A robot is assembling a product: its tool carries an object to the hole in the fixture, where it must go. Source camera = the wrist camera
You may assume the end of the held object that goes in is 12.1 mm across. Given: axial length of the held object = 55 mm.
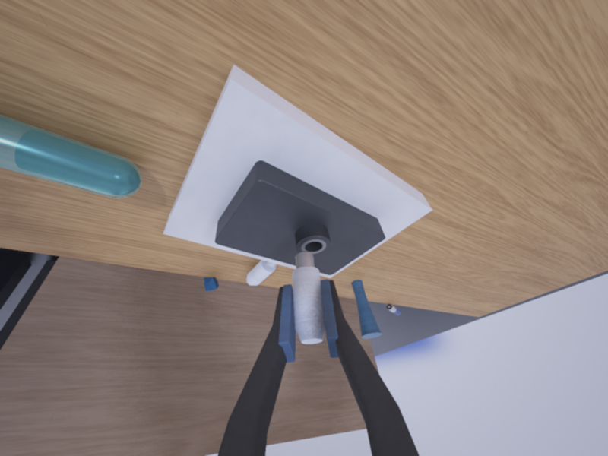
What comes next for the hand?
Swing the object's back end 2 degrees to the right, pivoting on its tip. Shift the object 7 mm to the right and 1 mm toward the viewer. Then push it straight in.
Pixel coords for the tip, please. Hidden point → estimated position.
(304, 254)
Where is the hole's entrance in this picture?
(313, 246)
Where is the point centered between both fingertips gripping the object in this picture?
(307, 291)
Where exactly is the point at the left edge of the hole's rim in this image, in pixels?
(304, 248)
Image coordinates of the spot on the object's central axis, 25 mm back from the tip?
(307, 289)
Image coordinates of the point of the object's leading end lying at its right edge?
(310, 253)
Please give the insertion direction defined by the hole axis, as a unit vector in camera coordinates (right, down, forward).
[-0.10, -0.77, 0.63]
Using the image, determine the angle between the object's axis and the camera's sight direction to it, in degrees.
59
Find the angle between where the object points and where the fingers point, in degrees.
22
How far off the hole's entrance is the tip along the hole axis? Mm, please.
4 mm
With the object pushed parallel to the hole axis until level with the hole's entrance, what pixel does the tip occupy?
(303, 249)
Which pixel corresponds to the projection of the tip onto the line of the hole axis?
(314, 252)
